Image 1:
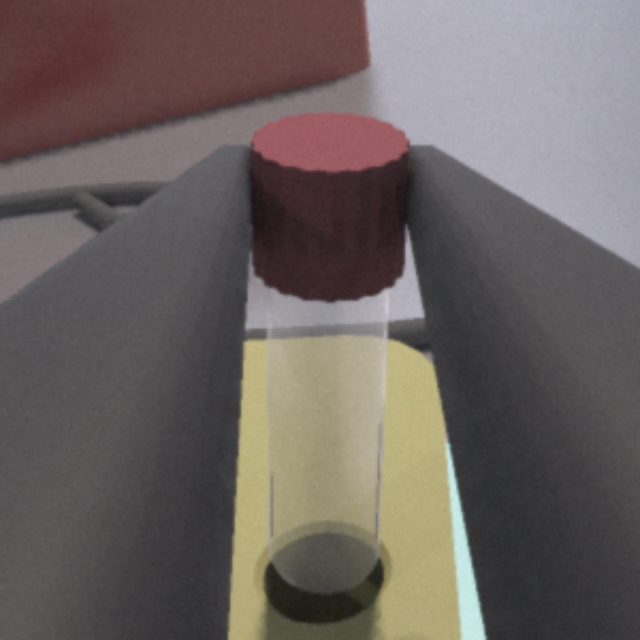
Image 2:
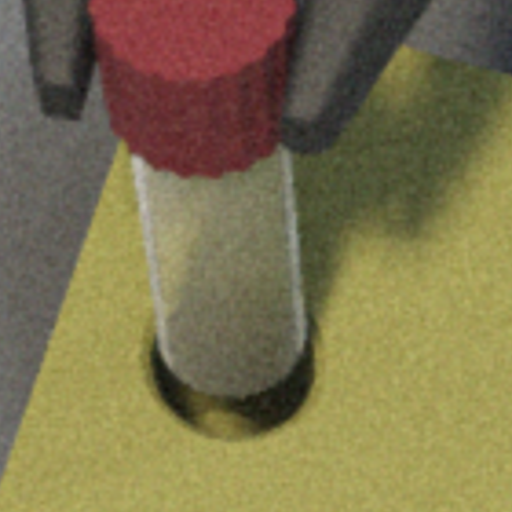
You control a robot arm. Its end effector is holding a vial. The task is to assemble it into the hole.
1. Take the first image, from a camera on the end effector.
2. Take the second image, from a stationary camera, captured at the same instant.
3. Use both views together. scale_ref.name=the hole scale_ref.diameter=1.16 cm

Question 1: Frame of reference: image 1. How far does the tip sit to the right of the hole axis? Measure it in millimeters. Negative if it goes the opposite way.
+0.3
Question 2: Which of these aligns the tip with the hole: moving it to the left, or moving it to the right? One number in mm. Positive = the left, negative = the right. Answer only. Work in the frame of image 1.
+0.3
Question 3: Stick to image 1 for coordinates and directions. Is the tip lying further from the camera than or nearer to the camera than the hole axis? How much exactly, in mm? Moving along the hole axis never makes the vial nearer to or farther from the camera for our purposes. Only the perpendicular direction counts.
Nearer, 0.4 mm
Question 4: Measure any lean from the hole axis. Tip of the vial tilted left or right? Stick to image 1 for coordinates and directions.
Left
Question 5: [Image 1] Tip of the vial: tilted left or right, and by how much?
Left by 7°
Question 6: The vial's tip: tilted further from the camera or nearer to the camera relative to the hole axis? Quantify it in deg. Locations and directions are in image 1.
Nearer, 1°
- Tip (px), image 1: (323, 557)
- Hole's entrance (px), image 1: (322, 569)
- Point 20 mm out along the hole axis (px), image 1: (298, 394)
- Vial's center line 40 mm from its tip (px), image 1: (329, 163)
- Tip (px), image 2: (232, 338)
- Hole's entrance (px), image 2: (233, 357)
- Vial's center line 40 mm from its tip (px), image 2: (194, 12)
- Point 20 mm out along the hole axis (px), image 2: (252, 206)
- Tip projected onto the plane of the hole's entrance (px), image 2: (230, 351)
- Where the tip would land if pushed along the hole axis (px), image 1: (325, 572)
